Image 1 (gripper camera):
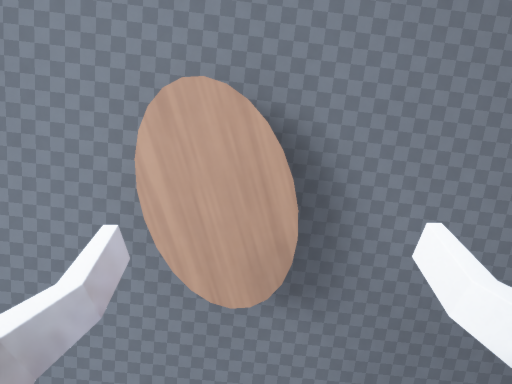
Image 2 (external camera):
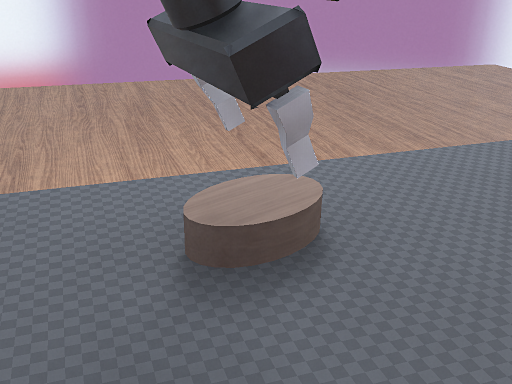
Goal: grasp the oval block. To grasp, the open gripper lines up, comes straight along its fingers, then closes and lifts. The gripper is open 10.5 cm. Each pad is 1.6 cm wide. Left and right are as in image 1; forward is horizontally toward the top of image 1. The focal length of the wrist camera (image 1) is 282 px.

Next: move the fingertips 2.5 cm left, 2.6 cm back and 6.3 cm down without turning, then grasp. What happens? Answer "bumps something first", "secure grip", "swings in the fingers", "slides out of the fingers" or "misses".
secure grip

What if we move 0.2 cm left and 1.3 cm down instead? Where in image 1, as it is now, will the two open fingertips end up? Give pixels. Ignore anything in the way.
(133, 232) and (395, 230)

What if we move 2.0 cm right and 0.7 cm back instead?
(180, 260) and (471, 259)

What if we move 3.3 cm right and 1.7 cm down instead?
(222, 228) and (474, 227)

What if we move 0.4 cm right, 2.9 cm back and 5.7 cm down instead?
(180, 257) and (363, 255)
